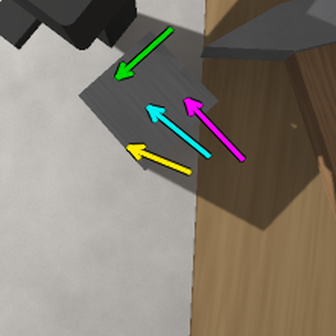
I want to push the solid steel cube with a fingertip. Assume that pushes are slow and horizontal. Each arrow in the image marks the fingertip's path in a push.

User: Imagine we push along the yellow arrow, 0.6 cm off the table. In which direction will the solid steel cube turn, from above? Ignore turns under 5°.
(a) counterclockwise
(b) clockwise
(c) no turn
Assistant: b
